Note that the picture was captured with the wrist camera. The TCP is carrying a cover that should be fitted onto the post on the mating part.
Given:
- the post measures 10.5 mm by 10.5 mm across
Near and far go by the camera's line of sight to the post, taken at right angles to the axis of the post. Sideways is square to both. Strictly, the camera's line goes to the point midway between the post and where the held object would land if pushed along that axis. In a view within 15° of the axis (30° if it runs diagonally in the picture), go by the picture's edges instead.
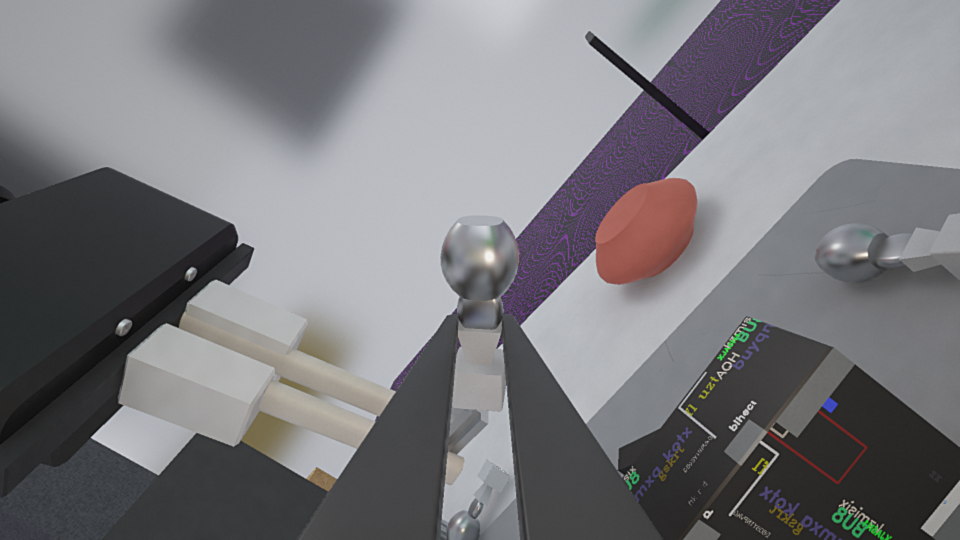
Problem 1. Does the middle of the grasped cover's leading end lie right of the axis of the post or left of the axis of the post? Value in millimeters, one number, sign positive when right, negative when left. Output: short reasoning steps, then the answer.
Leading end at (480, 395), post at (476, 406)
Gap along the axis ≈ 5.9 mm
Pushed straight on, it lands at (470, 405)
Its miss has a component of 5.3 px left
Scale that way ≈ 2.85 px/mm
Offset = 5.3 / 2.85 = 1.9 mm
Answer: -1.9
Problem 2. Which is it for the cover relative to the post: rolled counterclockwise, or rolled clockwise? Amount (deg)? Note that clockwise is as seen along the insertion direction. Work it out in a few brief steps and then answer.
Across its leading end, its midline runs from (455, 393) to (504, 397)
Matched to the post, that would run from (455, 395) to (504, 395)
So it's rolled about 8° clockwise
Answer: clockwise, 8°
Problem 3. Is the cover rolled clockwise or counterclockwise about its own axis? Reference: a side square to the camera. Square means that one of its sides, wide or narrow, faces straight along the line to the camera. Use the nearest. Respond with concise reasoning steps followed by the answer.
Across its leading end, its midline runs from (455, 393) to (504, 397)
Square to the camera, that would run from (455, 395) to (504, 395)
So it's rolled about 8° clockwise
Answer: clockwise
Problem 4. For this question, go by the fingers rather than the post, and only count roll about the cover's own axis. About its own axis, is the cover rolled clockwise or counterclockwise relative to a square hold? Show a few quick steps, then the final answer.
Across its leading end, its midline runs from (455, 393) to (504, 397)
Square in the fingers, that would run from (455, 395) to (504, 395)
So it's rolled about 8° clockwise
Answer: clockwise
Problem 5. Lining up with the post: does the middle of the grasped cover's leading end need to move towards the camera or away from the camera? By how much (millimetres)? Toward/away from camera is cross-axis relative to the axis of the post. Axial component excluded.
away, 2.5 mm
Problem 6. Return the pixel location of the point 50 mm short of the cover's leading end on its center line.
(480, 260)
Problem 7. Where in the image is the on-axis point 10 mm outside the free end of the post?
(493, 389)
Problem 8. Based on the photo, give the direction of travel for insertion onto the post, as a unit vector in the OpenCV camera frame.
[-0.59, 0.71, 0.39]
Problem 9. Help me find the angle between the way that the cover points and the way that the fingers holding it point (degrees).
90°
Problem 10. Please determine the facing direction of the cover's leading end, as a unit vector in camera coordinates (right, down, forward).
[0.00, 0.94, 0.34]
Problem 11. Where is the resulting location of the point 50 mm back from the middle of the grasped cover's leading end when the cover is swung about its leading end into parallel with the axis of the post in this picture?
(574, 297)
